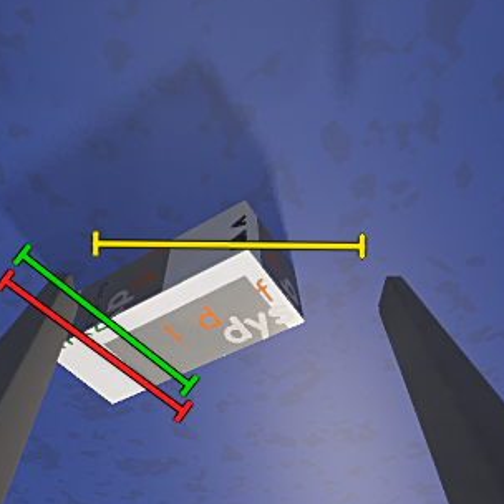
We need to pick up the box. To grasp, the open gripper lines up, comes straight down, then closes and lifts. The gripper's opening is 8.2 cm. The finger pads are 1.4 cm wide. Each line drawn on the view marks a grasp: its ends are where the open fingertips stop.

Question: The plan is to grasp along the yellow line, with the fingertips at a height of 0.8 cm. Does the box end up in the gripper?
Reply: No
